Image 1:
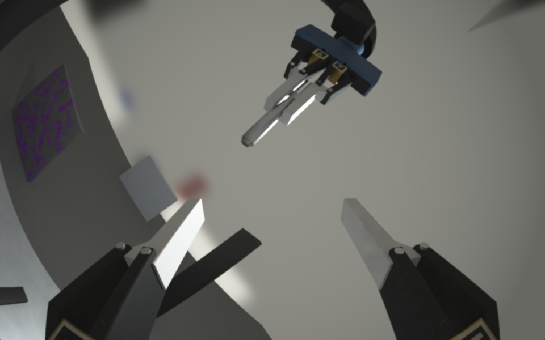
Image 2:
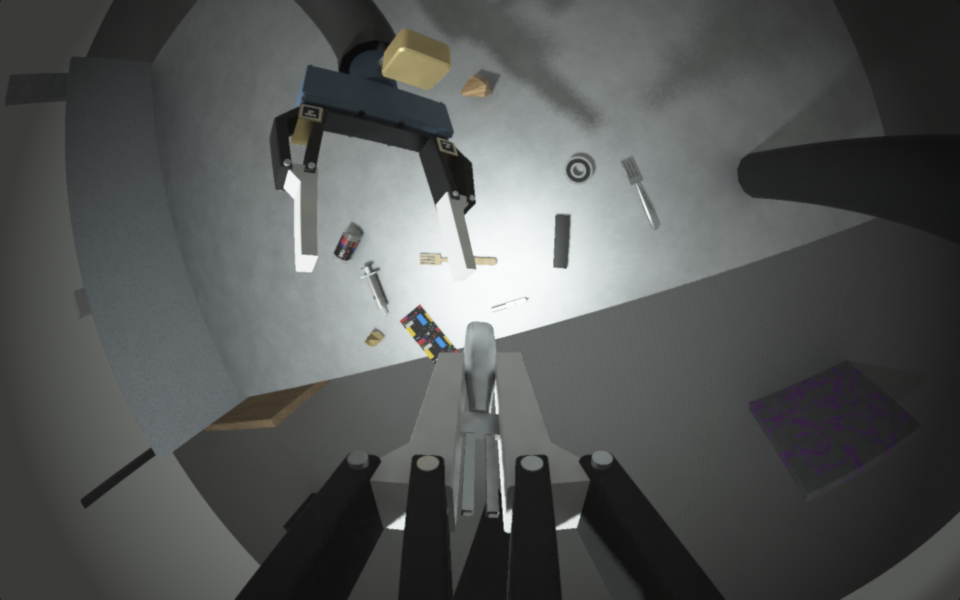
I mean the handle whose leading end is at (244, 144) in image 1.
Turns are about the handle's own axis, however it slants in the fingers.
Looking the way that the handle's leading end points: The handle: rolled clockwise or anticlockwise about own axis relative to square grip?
clockwise
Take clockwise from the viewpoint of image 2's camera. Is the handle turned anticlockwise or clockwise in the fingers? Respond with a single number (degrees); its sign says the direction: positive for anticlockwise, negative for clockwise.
-6
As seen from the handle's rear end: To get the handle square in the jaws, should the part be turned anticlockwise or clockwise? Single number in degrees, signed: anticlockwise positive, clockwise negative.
+6
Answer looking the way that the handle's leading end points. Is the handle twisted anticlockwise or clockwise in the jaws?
clockwise
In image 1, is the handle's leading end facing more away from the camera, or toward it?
toward
